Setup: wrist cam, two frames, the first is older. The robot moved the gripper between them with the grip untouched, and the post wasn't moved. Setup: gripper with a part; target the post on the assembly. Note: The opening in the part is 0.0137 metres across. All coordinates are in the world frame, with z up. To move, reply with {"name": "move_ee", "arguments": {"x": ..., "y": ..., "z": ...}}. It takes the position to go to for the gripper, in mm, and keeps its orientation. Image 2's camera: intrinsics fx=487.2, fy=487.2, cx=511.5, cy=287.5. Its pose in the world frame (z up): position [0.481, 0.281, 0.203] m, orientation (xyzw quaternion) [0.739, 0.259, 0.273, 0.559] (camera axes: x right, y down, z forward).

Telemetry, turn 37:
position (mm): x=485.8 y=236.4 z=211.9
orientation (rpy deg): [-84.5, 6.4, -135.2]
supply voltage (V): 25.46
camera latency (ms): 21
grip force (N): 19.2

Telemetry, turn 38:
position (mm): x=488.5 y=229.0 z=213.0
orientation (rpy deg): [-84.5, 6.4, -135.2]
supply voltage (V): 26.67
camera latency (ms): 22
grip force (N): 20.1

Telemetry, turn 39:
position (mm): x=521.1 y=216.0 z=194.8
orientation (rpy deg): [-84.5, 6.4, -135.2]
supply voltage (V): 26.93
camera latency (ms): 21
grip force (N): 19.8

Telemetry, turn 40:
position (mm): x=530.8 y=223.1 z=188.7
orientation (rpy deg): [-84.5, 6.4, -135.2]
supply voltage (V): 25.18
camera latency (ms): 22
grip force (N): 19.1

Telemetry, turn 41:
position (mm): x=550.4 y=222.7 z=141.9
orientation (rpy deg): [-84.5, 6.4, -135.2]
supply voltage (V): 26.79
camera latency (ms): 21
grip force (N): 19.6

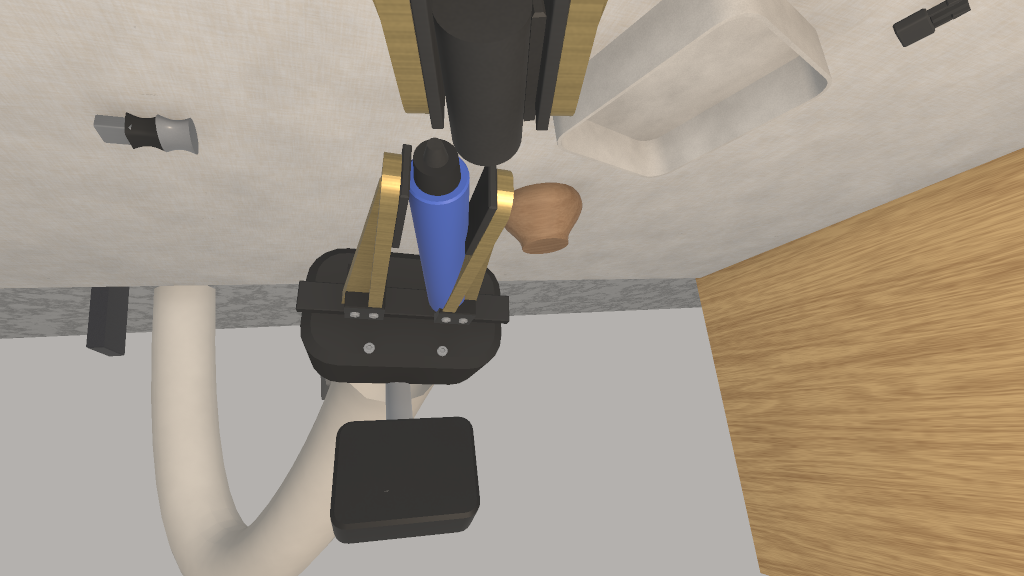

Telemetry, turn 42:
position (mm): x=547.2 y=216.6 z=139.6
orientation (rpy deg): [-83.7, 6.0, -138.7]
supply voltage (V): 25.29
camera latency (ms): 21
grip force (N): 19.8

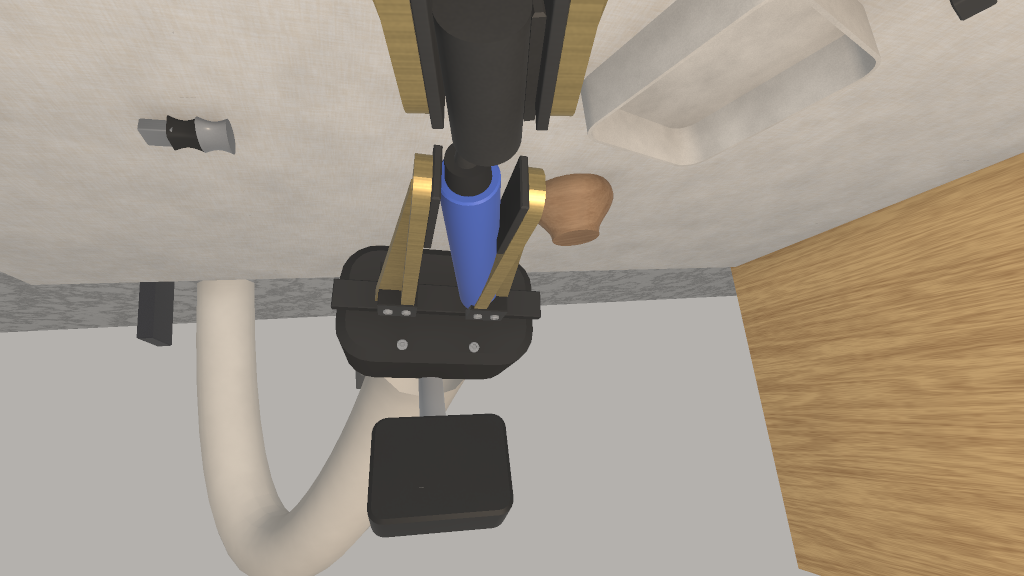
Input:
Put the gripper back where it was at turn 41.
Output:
{"name": "move_ee", "arguments": {"x": 550.4, "y": 222.7, "z": 141.9}}
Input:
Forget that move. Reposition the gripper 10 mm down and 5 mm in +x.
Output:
{"name": "move_ee", "arguments": {"x": 552.2, "y": 216.6, "z": 129.6}}
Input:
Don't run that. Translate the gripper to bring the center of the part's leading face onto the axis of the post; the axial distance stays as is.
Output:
{"name": "move_ee", "arguments": {"x": 543.3, "y": 213.1, "z": 139.2}}
